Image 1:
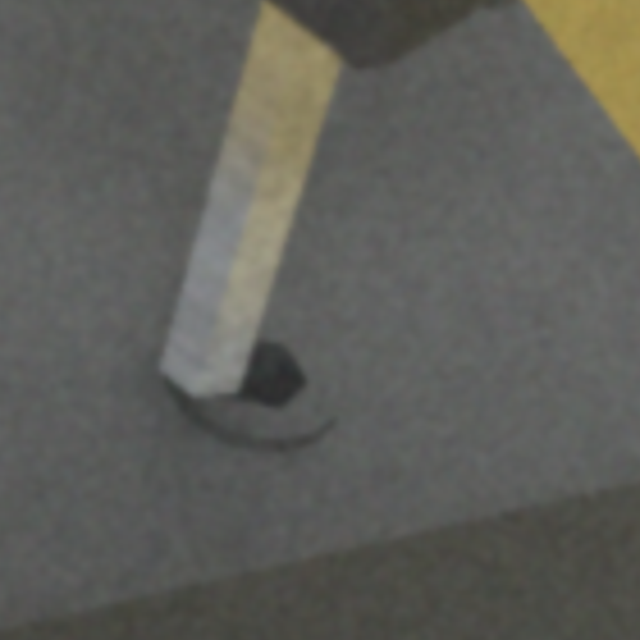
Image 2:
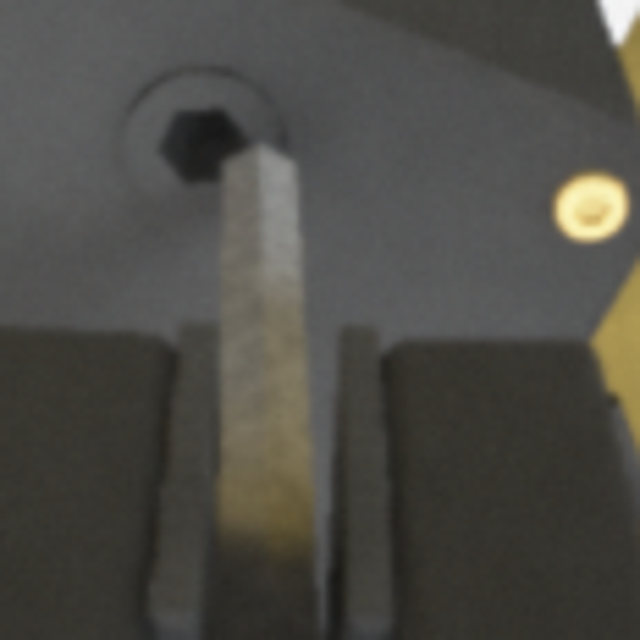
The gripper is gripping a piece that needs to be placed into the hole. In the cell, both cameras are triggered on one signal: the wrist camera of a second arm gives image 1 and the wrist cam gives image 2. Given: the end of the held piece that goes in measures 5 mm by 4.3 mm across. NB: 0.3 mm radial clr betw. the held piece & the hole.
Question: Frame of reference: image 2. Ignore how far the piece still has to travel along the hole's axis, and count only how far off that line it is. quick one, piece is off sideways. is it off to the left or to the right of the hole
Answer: to the right

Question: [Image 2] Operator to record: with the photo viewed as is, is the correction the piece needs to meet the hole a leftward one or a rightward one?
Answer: Leftward

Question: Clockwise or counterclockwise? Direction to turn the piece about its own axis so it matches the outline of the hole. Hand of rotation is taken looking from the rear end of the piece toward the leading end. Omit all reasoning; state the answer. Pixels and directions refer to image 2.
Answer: clockwise

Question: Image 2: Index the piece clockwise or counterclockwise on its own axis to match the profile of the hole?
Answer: clockwise

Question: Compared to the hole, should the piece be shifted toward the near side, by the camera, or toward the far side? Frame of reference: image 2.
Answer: Toward the near side, 1 mm.

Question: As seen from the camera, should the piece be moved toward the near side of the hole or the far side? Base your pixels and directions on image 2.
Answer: near

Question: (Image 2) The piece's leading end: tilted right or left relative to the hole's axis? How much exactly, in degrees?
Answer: 2 degrees left
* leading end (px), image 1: (202, 367)
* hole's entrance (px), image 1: (257, 371)
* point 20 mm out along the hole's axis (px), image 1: (350, 97)
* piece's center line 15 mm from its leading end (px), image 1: (261, 168)
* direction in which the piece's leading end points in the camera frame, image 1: [-0.24, 0.64, 0.73]
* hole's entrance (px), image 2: (204, 146)
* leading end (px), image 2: (258, 178)
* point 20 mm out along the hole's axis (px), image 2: (182, 315)
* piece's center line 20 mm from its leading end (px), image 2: (262, 351)
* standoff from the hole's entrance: 0.001 m
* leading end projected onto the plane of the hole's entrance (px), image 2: (259, 169)
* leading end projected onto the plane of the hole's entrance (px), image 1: (197, 383)

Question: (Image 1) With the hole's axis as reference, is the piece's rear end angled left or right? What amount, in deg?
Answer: 1 degree left

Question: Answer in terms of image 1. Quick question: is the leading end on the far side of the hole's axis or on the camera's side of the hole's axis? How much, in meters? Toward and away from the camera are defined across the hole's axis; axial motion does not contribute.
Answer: 0.002 m to the camera's side

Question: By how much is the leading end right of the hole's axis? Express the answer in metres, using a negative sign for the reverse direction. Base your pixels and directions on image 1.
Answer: -0.003

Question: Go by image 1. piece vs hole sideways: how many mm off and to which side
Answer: 3 mm, left
